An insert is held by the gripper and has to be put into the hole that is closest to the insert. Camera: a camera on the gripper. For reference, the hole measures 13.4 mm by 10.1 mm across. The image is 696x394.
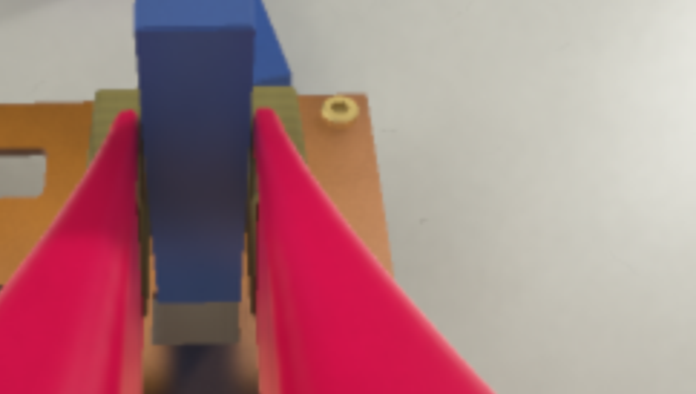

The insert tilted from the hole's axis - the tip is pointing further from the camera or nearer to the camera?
further

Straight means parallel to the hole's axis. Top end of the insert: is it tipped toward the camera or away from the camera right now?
toward

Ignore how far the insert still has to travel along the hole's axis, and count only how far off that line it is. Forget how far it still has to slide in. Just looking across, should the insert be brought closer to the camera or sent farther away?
closer
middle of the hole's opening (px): [195, 317]
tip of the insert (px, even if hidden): [198, 276]
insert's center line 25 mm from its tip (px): [197, 198]
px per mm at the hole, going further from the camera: 5.3
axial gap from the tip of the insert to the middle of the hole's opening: 2.3 mm
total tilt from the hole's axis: 12.1°
